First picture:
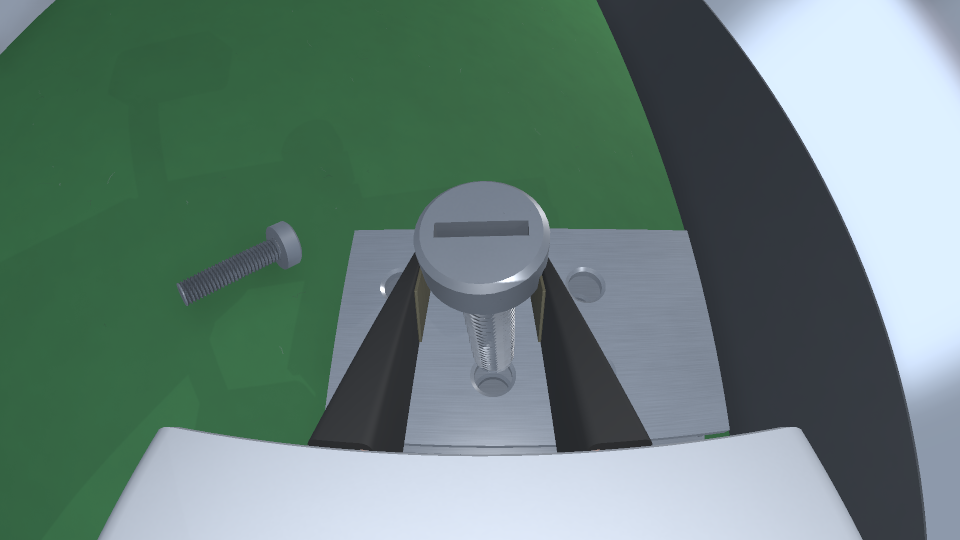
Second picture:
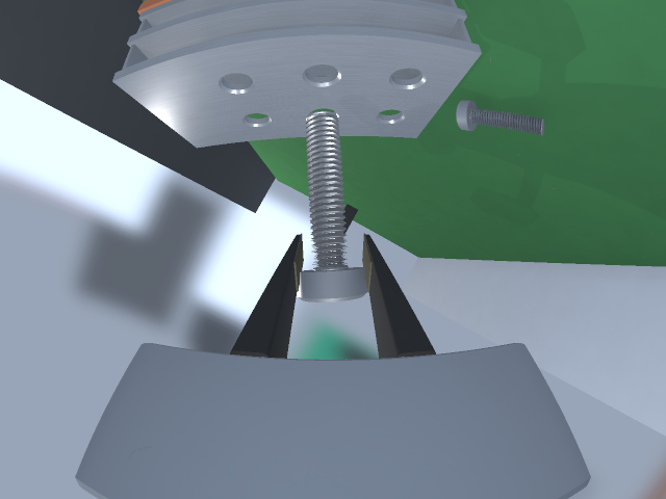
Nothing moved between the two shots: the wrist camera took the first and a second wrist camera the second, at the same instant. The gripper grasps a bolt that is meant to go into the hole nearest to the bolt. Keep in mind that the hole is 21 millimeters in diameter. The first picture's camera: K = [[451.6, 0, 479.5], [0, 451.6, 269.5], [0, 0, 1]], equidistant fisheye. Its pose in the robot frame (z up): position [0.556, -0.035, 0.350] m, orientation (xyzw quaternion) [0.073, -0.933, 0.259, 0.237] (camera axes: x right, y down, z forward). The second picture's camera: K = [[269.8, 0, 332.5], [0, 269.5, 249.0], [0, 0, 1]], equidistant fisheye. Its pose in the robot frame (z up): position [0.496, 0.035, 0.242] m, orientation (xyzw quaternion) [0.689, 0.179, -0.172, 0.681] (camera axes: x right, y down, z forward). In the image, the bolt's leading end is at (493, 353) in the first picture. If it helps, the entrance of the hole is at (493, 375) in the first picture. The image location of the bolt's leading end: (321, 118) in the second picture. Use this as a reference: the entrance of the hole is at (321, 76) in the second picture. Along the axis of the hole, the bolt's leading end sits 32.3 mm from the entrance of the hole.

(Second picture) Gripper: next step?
It's lined up and straight, so push it straight in.

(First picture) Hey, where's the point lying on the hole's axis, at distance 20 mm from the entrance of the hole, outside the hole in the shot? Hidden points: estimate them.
(493, 362)

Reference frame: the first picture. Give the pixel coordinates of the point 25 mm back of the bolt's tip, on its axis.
(491, 334)

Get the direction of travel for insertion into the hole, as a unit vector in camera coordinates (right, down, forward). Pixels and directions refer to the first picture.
[0.03, 0.52, 0.85]

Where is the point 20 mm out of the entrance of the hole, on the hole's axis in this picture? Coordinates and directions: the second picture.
(322, 101)

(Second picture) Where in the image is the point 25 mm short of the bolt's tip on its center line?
(324, 156)

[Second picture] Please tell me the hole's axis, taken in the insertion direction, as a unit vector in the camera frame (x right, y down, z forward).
[-0.03, -1.00, 0.01]

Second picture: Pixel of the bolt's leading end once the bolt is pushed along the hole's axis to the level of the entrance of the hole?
(321, 76)

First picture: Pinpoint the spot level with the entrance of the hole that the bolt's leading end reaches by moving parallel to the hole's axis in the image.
(493, 374)
